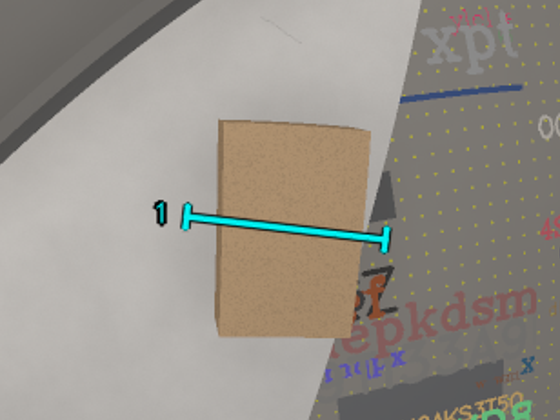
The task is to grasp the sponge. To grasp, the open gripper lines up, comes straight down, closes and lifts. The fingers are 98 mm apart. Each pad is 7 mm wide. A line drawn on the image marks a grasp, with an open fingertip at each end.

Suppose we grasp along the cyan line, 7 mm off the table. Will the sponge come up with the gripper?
No
